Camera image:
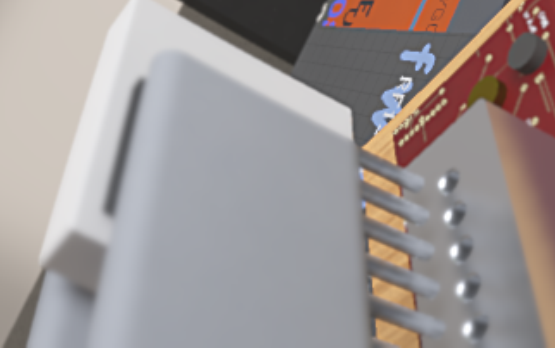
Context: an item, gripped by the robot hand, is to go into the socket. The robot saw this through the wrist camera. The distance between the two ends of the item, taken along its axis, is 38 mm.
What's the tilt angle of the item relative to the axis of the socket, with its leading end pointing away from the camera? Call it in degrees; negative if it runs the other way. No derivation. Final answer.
-1

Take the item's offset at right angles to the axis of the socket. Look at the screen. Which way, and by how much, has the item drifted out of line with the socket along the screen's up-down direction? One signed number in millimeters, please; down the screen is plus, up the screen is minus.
+1.7 mm

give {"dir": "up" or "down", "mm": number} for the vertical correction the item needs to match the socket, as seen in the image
{"dir": "up", "mm": 1.7}

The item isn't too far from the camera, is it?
Yes, it is.

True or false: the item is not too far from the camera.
False

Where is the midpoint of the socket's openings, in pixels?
[465, 268]

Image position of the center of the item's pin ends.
[430, 271]

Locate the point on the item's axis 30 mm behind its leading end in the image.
[171, 153]

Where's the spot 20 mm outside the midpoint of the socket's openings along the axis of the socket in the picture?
[304, 197]

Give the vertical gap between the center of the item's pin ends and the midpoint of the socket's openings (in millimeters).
2.5 mm

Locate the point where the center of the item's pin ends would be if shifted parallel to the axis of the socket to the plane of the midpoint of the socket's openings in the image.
[448, 278]

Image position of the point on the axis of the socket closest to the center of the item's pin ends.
[447, 260]
